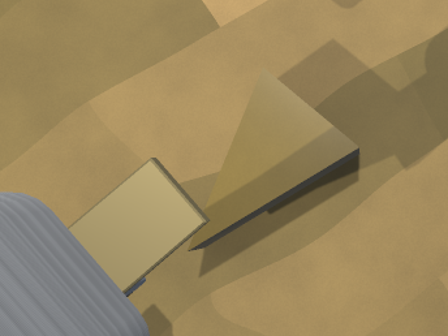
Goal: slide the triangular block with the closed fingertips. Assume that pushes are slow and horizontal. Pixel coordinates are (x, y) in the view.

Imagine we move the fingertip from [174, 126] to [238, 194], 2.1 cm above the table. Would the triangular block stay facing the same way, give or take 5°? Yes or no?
No
